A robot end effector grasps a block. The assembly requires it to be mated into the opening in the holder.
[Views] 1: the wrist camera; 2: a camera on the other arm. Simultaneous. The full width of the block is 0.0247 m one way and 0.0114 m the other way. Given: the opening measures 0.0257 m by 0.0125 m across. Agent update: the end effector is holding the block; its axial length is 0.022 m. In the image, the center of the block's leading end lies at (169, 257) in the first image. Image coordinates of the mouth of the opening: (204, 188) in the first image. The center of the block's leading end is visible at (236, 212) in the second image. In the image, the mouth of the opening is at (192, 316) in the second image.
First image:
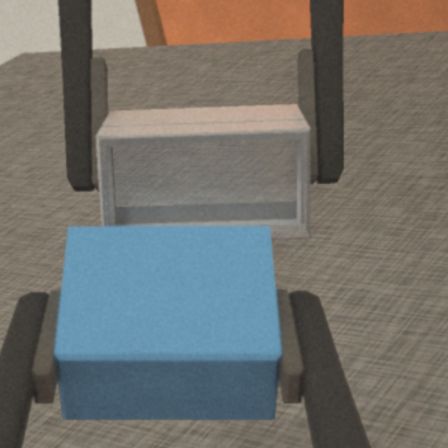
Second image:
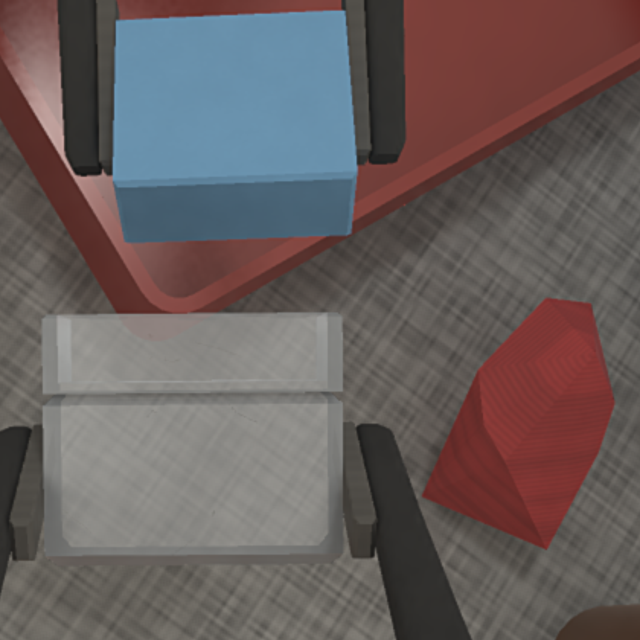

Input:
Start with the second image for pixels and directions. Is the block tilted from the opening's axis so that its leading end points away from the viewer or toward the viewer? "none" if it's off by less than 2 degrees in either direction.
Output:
Toward
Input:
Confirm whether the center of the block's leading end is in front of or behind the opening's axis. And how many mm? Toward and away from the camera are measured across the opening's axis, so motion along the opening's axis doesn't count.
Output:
Behind, 6.3 mm
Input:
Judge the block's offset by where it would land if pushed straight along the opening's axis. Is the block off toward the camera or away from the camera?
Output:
away from the camera
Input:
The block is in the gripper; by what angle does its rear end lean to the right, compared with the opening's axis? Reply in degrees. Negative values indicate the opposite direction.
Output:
-0.6
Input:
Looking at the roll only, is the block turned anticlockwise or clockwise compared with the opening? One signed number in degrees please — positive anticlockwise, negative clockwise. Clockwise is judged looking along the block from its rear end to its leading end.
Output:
-2.4
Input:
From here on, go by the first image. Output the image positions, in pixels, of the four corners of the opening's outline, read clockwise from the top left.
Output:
(106, 145), (300, 139), (300, 230), (111, 236)
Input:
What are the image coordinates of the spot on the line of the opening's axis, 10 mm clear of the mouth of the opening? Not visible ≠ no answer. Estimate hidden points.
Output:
(204, 206)
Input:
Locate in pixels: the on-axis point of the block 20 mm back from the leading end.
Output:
(168, 378)
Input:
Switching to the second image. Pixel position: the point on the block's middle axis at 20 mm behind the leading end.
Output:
(231, 61)
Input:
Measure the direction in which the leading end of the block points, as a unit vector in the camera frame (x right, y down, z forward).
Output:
[0.01, 0.91, -0.42]
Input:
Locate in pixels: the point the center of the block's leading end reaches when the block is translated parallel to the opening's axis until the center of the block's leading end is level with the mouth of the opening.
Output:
(236, 318)
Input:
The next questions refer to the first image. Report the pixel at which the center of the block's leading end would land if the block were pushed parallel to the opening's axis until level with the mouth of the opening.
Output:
(172, 234)
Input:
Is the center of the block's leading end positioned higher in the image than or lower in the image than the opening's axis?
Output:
Lower
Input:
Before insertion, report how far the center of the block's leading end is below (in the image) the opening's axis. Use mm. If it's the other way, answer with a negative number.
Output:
+6.4
